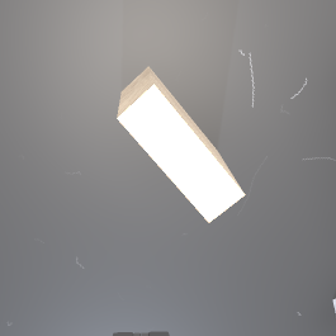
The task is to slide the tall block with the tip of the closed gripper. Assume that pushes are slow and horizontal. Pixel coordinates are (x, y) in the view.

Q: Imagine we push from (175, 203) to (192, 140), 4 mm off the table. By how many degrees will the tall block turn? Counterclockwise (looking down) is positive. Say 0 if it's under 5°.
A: 30
